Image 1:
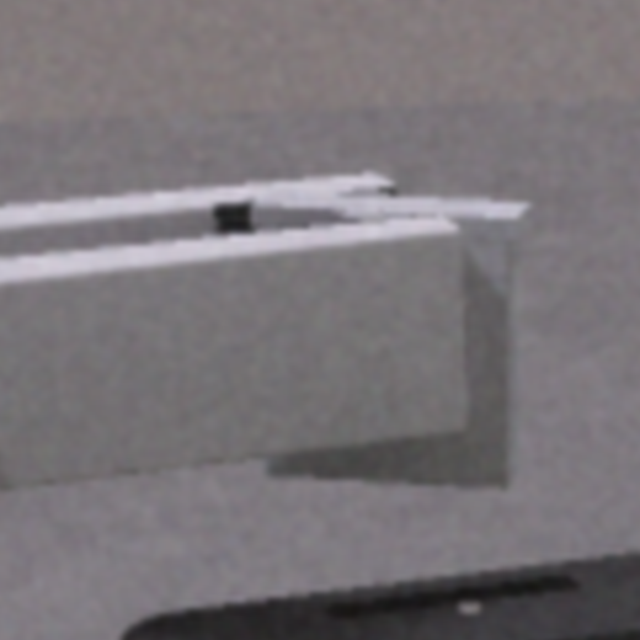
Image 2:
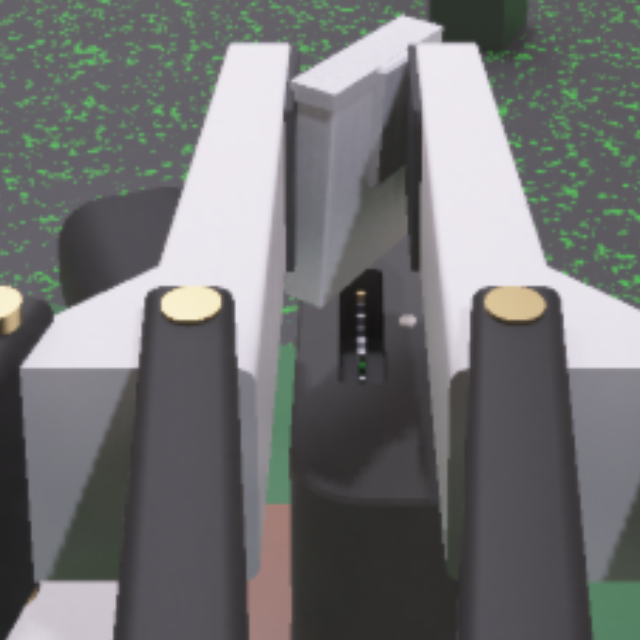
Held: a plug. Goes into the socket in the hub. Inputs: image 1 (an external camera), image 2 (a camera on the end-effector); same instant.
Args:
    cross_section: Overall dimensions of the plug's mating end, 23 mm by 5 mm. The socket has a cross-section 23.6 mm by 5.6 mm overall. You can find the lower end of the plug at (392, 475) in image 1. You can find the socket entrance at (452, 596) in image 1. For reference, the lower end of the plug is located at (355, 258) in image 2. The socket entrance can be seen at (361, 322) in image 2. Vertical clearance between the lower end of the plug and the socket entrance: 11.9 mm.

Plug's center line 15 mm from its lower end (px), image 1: (391, 318)
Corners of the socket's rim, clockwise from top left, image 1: (319, 605), (566, 573), (584, 587), (335, 620)
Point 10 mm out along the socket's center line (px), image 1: (448, 491)
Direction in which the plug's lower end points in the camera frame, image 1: [-0.03, 0.98, 0.19]
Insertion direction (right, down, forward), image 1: [0.01, 0.99, 0.14]
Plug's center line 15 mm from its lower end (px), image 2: (364, 140)
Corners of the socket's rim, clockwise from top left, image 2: (339, 269), (382, 269), (387, 383), (337, 383)
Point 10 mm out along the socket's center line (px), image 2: (361, 249)
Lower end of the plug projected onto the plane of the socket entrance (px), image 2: (355, 347)
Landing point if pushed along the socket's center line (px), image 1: (397, 601)

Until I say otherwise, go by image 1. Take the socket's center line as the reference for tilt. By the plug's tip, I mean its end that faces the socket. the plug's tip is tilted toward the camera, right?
no

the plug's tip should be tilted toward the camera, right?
yes

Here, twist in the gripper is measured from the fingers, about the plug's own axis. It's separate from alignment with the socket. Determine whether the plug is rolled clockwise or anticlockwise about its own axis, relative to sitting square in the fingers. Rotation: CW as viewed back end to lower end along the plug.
Clockwise

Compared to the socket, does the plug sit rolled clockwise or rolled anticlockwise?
Clockwise

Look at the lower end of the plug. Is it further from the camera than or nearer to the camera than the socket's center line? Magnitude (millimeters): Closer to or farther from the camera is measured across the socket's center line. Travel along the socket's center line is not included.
0.5 mm nearer

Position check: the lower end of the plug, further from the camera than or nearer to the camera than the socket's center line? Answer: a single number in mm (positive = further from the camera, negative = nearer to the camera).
-0.5

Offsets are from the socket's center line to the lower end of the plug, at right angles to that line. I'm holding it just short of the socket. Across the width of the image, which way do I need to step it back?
To the right.

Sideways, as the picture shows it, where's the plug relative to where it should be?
Too far left

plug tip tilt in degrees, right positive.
-2
